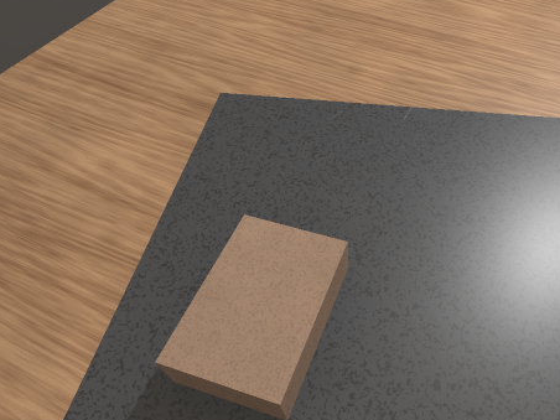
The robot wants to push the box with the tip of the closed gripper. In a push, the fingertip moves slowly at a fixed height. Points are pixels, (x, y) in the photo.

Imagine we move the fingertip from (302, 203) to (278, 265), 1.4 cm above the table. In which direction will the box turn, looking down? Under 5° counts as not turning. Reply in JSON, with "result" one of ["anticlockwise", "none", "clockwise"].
{"result": "none"}
